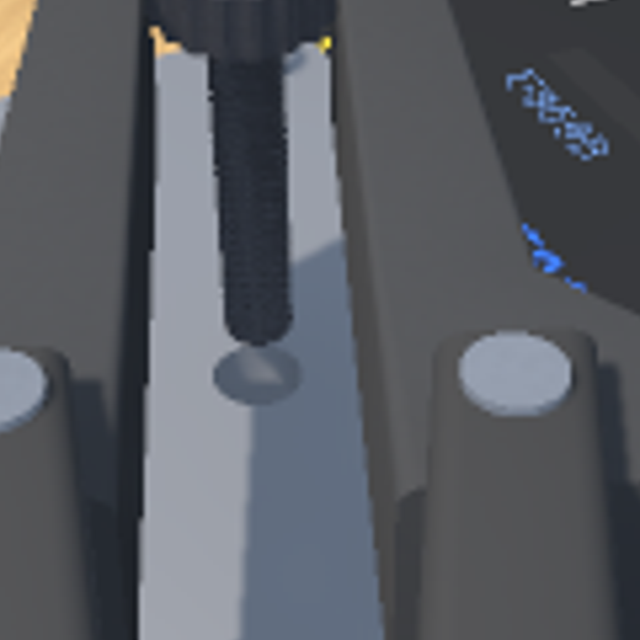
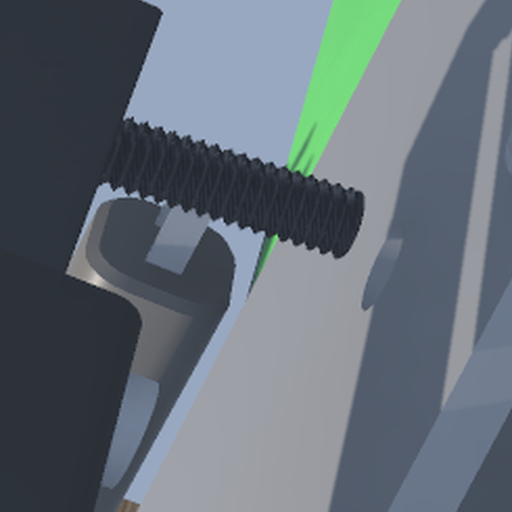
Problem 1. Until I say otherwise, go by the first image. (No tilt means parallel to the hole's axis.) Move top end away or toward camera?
away
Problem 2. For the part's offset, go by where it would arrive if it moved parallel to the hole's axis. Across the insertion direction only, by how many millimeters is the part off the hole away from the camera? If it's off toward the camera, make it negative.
+2.4 mm
